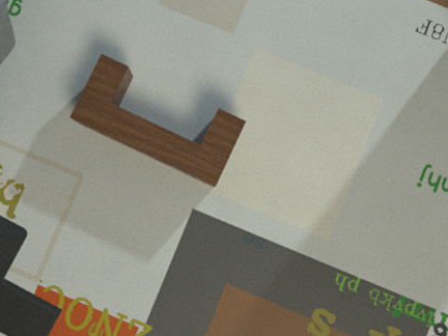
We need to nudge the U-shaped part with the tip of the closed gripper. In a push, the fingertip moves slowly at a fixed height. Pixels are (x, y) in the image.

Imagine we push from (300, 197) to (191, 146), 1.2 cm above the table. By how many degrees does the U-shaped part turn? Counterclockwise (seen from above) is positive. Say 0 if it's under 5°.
0
